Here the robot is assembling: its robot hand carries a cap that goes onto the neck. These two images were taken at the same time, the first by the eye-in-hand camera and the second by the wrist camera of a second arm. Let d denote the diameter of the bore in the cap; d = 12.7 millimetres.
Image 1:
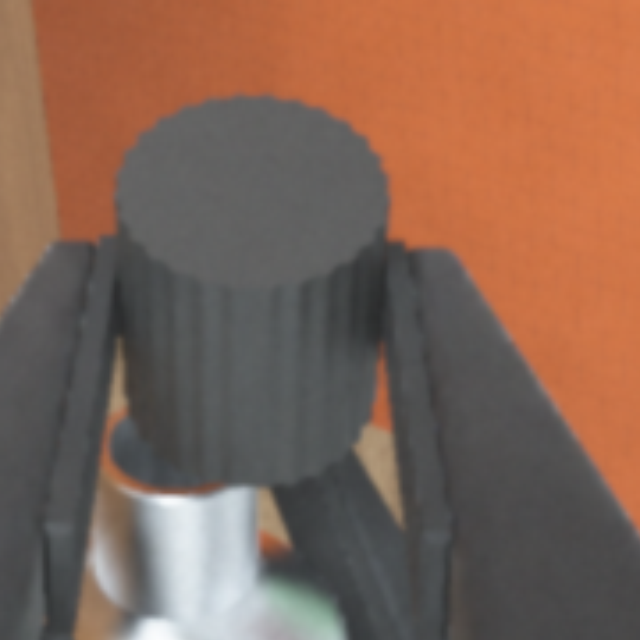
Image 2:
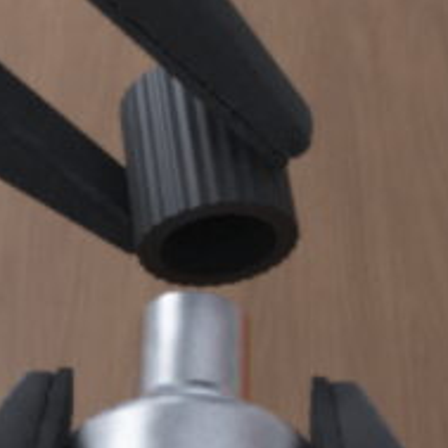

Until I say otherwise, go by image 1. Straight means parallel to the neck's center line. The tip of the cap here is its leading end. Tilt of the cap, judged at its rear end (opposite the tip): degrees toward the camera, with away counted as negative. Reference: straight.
12.2°

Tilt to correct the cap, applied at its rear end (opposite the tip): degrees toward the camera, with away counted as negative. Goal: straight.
-12.2°

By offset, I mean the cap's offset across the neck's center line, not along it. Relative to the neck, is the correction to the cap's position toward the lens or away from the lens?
Away from the lens

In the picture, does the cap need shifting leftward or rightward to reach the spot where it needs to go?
It needs shifting leftward.

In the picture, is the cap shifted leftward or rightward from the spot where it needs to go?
It's shifted rightward.
